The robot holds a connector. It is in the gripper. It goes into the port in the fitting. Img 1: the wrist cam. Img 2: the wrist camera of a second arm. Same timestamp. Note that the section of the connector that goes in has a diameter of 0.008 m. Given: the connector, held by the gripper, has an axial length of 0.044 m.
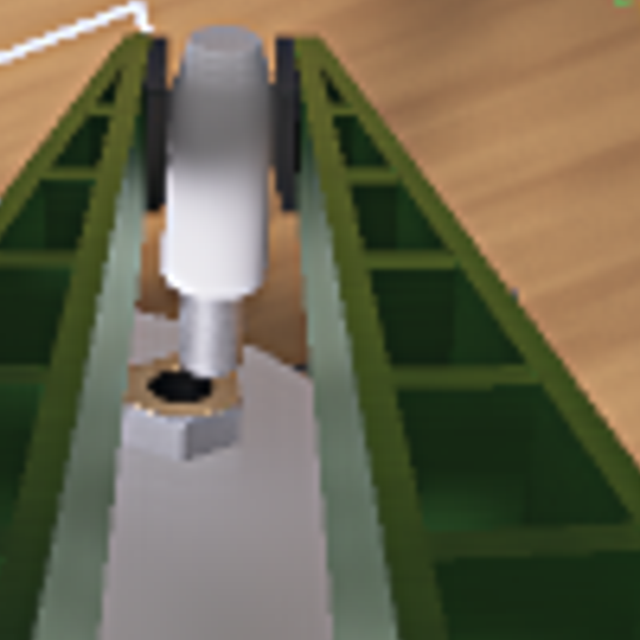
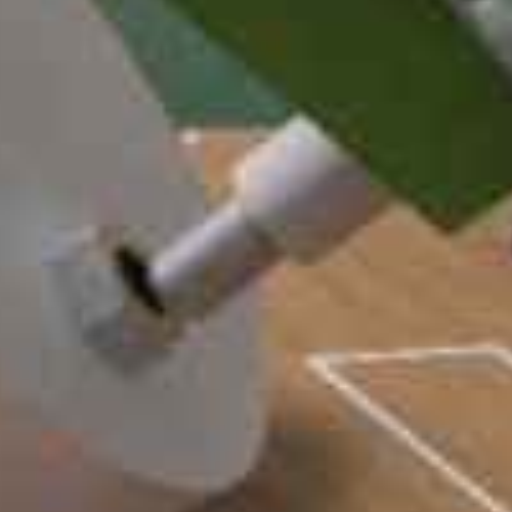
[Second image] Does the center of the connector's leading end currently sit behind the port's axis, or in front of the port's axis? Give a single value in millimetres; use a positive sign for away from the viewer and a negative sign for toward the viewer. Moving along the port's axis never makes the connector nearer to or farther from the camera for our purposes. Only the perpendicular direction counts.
-2.4

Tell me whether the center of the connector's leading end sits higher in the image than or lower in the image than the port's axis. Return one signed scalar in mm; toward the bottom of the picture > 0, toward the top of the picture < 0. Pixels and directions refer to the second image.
2.9

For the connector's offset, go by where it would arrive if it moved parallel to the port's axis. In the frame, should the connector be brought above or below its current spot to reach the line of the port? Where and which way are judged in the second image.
Above

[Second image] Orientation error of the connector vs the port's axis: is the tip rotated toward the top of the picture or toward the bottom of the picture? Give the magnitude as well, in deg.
down, 4°

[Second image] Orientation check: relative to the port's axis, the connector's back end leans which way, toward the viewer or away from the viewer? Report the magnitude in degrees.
toward, 2°
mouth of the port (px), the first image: (181, 386)
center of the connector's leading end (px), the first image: (210, 365)
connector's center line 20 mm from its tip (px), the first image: (217, 228)
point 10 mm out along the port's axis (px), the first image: (184, 317)
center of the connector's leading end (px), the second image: (170, 296)
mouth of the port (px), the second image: (140, 281)
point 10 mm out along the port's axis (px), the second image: (219, 229)
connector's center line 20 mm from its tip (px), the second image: (322, 179)
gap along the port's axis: 2.6 mm
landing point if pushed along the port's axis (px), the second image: (150, 309)
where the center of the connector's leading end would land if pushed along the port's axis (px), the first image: (209, 383)

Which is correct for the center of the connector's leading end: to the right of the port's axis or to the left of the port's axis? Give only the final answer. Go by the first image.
right

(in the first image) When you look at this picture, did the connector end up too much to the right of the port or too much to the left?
right
